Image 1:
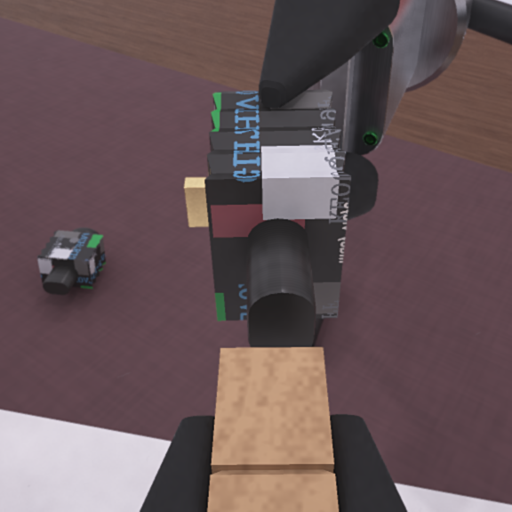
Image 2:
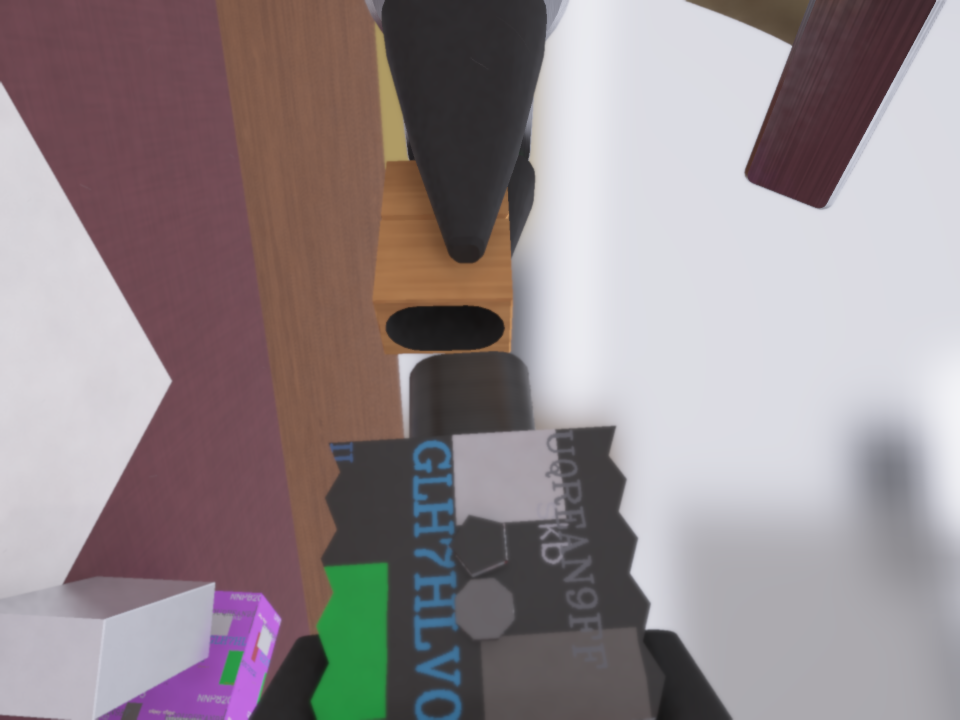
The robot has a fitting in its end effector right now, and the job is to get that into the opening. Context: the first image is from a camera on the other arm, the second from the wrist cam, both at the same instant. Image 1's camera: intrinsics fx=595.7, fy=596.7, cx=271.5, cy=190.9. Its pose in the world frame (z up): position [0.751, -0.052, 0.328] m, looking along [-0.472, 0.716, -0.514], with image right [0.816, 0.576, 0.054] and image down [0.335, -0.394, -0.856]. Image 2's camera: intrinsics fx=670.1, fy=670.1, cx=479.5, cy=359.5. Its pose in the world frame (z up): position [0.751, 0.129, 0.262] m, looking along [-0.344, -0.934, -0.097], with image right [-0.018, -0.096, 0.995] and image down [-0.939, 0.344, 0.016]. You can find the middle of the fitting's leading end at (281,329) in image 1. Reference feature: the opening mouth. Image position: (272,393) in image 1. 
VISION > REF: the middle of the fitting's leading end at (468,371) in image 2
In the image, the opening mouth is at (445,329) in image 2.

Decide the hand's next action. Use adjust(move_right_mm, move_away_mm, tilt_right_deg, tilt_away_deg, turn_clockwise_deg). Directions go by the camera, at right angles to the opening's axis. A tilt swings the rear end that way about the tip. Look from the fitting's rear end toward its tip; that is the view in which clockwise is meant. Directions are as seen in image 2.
adjust(-4.4, 2.0, -3, -1, 0)
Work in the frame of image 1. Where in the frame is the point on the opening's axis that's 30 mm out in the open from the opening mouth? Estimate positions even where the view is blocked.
(271,275)
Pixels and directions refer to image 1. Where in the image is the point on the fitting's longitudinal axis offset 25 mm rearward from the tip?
(276,238)
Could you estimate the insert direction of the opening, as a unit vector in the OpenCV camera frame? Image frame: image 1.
[0.01, 0.58, -0.81]
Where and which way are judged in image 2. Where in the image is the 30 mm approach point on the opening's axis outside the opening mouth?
(442,476)
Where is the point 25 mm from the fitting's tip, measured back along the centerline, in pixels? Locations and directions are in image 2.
(477,506)
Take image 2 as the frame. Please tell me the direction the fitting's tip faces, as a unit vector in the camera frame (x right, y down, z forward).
[-0.06, -0.84, 0.54]
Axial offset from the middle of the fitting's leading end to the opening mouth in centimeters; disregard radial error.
1.08 cm
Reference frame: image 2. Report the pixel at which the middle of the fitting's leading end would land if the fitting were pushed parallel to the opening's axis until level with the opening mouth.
(468,322)
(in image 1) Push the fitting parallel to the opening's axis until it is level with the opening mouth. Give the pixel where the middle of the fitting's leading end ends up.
(282,377)
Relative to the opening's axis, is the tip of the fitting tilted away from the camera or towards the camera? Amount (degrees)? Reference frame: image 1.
Away, 3°
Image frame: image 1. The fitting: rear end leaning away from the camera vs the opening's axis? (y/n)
No
